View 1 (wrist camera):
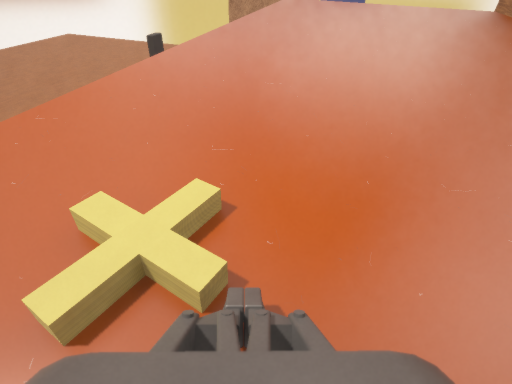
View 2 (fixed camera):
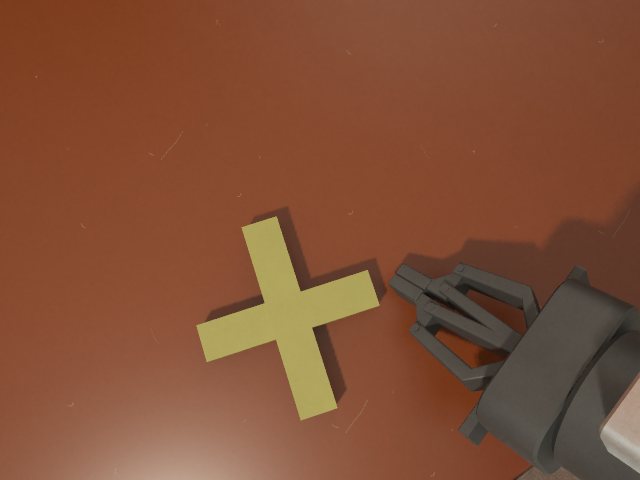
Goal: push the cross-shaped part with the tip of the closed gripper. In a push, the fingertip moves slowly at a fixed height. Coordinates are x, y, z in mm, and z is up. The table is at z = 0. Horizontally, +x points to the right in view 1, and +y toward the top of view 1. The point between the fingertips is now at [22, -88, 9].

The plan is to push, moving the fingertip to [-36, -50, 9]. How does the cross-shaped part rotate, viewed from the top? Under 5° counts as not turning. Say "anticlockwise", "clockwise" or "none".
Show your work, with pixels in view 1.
The push goes from [244, 305] to [150, 246].
In view 1, it goes mostly left.
The center of mass is at [144, 243].
The push's line passes through the center of mass.
Pushing left, through the center of mass, slides it with almost no turn.
Answer: none
